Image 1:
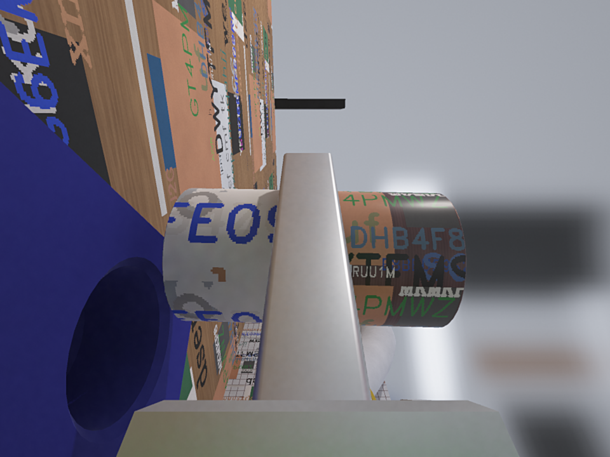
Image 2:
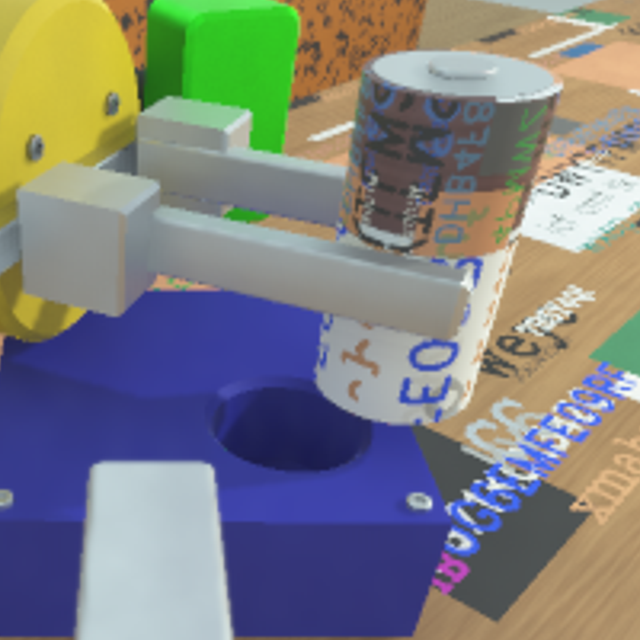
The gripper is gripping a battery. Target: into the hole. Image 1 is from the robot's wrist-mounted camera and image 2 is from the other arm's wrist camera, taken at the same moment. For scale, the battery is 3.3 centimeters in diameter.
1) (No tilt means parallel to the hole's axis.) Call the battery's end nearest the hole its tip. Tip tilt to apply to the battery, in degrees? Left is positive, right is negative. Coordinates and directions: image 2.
+2°
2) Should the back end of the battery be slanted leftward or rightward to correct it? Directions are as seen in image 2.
It should be slanted rightward.
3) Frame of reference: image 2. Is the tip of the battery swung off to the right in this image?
Yes.
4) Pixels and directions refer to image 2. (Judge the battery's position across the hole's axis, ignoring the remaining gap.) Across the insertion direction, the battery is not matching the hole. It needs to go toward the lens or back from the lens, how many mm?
Toward the lens, 6 mm.
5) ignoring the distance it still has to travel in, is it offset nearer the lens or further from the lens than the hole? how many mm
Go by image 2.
further from the lens, 6 mm
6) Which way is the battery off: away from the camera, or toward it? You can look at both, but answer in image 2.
away
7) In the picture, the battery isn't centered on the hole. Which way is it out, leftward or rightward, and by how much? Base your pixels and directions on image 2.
Rightward, 20 mm
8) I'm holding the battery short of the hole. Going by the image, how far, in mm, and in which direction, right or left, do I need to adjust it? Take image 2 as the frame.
20 mm, left
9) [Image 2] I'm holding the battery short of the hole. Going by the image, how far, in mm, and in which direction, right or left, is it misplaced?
20 mm, right
